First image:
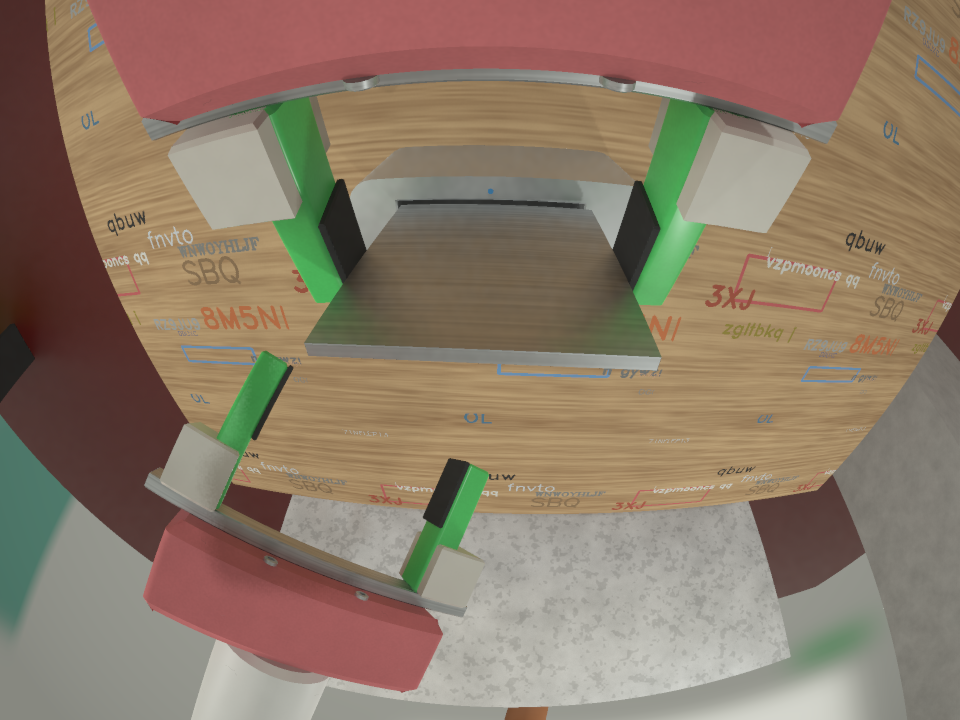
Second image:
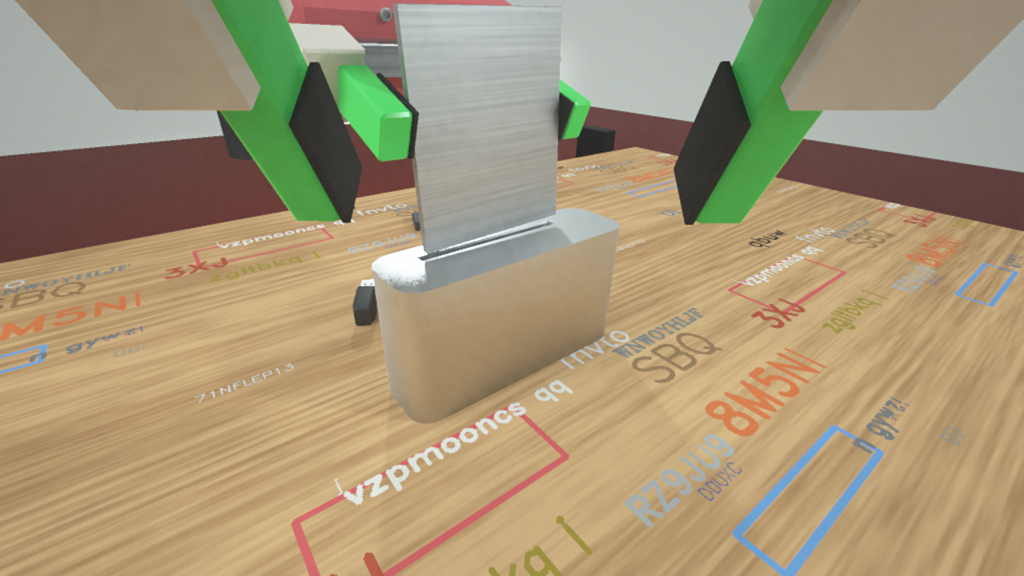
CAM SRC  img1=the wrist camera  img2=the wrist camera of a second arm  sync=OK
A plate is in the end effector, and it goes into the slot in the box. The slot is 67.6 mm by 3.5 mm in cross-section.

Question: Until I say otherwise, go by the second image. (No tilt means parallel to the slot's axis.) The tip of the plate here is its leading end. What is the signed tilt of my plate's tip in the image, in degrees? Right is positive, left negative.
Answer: 2°

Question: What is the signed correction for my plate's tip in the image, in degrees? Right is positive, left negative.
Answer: -2°

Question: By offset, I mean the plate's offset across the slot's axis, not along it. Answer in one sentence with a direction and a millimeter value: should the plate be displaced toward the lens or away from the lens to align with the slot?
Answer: It should be displaced 0.8 mm toward the lens.

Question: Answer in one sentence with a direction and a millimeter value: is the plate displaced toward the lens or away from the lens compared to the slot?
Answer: It is displaced 0.8 mm away from the lens.

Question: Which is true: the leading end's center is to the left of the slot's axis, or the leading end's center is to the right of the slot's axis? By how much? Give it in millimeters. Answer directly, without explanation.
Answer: 1.8 mm right

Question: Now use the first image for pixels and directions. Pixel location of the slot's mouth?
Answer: [490, 204]

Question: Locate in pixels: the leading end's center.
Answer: [495, 208]

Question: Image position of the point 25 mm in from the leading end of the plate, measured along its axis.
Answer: [492, 234]

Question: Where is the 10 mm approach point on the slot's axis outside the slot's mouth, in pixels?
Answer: [489, 214]

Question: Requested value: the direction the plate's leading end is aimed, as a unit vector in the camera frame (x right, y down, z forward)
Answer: [0.07, -0.64, 0.77]

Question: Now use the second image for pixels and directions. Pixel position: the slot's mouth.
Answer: [491, 239]

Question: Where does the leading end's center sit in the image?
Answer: [495, 231]

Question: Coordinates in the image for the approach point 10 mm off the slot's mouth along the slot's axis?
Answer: [490, 216]

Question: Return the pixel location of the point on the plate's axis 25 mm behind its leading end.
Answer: [492, 173]

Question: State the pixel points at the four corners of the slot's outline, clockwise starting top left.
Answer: [418, 257], [547, 221], [552, 223], [422, 260]

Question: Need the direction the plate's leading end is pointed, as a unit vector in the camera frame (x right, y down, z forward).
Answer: [0.02, 0.87, 0.49]

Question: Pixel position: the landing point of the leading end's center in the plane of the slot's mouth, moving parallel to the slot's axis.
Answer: [495, 238]

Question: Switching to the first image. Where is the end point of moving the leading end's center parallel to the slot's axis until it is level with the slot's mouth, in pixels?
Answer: [495, 205]
